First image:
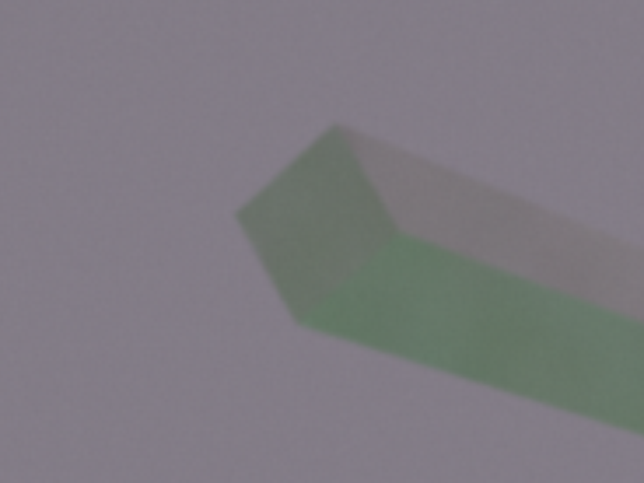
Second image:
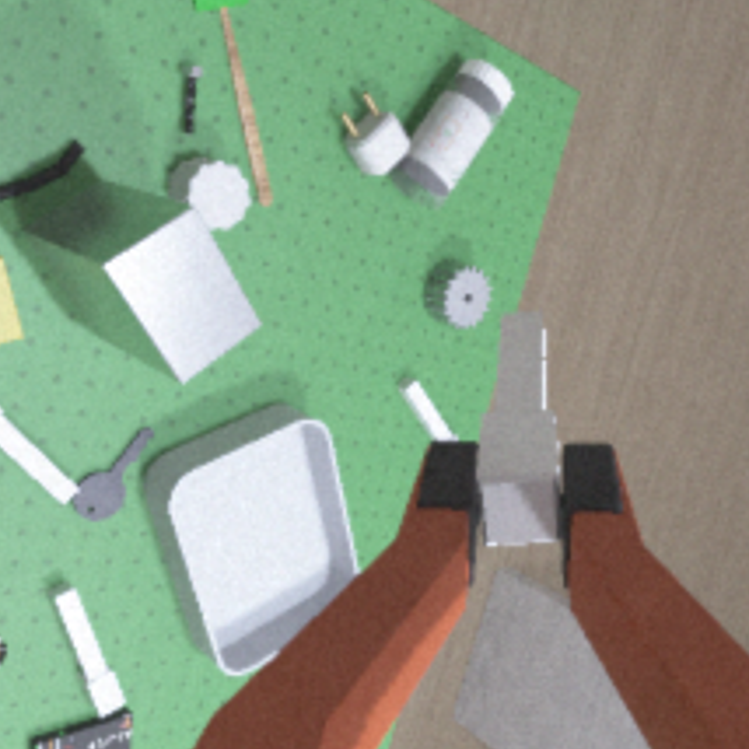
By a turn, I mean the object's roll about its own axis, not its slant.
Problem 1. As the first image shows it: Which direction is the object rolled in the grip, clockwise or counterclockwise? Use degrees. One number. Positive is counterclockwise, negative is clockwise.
-5.6
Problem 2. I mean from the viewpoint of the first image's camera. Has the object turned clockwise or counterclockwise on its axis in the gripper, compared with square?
clockwise
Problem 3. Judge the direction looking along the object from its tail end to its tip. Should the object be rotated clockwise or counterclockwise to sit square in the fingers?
clockwise
